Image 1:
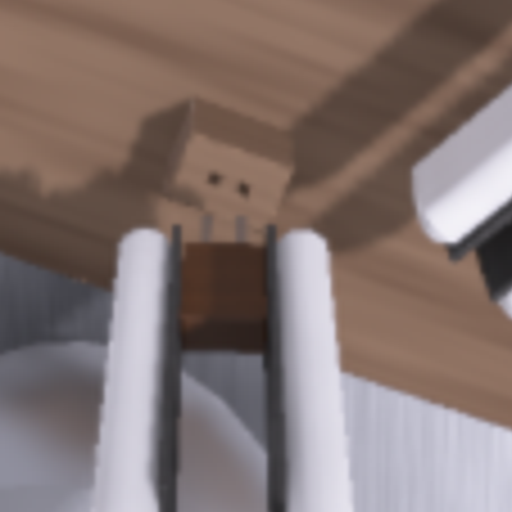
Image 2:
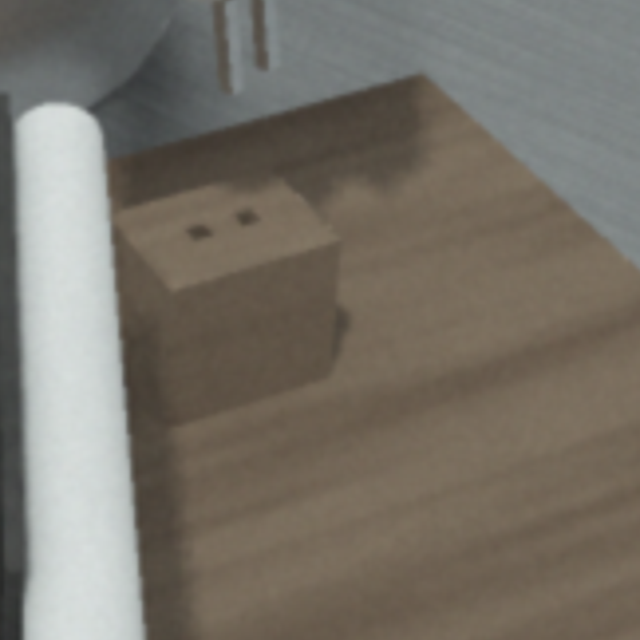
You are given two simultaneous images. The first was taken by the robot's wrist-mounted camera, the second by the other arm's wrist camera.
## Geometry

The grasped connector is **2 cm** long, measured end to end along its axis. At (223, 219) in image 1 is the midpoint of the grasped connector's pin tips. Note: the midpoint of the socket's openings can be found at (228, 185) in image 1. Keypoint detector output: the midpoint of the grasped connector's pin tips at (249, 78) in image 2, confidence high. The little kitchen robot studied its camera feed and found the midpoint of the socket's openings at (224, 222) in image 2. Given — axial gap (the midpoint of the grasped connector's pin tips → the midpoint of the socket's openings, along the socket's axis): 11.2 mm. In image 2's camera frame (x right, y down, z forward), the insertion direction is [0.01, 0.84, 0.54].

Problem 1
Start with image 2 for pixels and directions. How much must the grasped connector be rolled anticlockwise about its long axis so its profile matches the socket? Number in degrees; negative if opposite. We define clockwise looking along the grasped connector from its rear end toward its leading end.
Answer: -21
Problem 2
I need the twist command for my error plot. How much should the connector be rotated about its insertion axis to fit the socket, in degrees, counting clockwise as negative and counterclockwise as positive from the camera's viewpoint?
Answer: -21°
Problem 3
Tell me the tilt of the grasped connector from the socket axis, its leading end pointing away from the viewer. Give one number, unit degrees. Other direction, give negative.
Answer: -5
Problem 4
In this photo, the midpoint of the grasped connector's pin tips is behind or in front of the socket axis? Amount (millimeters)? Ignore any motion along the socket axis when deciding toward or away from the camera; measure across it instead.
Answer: 0 mm
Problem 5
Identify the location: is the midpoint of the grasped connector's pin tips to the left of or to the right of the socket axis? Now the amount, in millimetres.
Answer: right, 1 mm
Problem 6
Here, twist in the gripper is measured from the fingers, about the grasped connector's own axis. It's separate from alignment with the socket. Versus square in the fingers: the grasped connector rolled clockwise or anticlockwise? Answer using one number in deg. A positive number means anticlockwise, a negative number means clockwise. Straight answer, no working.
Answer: 0
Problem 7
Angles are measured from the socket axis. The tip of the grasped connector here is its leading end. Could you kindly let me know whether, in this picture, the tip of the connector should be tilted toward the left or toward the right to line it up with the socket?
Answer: The tip should be tilted toward the left.
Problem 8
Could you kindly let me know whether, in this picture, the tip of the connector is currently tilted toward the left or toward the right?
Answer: The tip is tilted toward the right.
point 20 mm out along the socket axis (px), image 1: (228, 266)
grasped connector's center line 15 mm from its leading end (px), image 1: (223, 306)
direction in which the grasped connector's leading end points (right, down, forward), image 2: [0.12, 0.89, 0.45]
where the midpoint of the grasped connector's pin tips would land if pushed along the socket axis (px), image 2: (241, 225)
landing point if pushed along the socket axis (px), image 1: (224, 176)
